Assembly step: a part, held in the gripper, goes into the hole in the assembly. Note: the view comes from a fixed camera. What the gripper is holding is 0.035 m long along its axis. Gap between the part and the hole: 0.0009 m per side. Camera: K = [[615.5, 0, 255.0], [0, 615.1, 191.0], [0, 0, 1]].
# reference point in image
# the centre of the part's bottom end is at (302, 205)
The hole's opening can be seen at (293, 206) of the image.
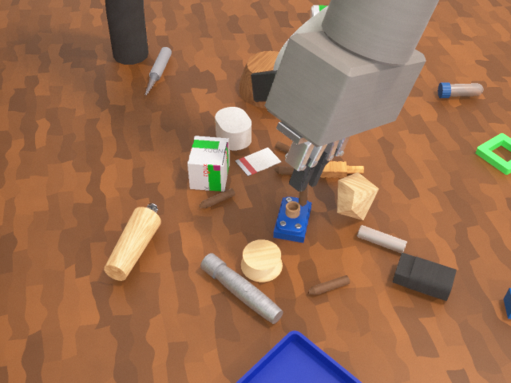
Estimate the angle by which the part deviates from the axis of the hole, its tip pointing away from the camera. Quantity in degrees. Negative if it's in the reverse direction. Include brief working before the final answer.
If it were straight, the part would be seen about 43° from end-on
It's seen about 43° from end-on
Its tail end leans 43 - 43 = 0°
So: 0
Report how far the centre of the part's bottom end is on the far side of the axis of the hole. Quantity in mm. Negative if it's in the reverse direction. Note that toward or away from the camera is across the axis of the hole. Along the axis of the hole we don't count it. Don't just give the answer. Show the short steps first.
Tip at (302, 205), hole at (293, 206)
Gap along the axis ≈ 0.5 mm
Pushed straight in, it lands at (302, 206)
Its miss has a component of 1.1 px further from the camera
Scale that way ≈ 0.86 px/mm
Offset = 1.1 / 0.86 = 1.3 mm
So: 1.3
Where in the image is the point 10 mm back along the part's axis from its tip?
(303, 197)
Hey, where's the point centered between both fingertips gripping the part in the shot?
(302, 184)
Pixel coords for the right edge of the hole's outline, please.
(298, 206)
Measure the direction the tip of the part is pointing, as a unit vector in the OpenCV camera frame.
[-0.01, 0.69, 0.72]
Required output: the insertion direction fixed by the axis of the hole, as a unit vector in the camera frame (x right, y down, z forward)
[-0.01, 0.69, 0.72]
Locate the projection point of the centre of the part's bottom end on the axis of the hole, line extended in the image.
(293, 206)
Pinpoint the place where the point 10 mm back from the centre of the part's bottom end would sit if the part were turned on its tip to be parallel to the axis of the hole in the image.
(303, 197)
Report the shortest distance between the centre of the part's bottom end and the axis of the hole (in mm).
7.9
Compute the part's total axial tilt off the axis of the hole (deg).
0
